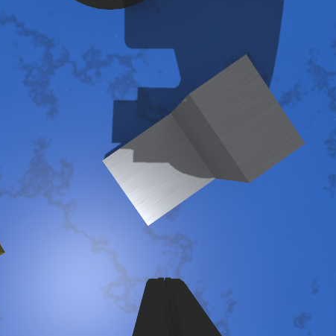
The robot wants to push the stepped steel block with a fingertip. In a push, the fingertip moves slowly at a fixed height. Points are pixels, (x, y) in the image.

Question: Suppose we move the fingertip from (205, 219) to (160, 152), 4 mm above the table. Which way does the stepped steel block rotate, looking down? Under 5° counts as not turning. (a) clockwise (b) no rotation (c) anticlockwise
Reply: a
